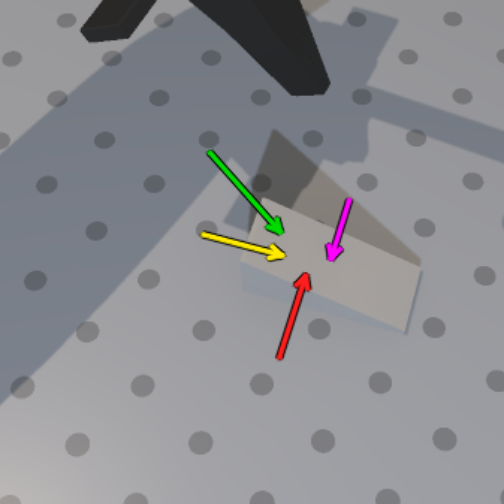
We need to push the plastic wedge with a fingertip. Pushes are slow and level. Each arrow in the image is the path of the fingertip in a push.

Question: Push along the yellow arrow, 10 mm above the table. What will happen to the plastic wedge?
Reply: It slides along with almost no turn.
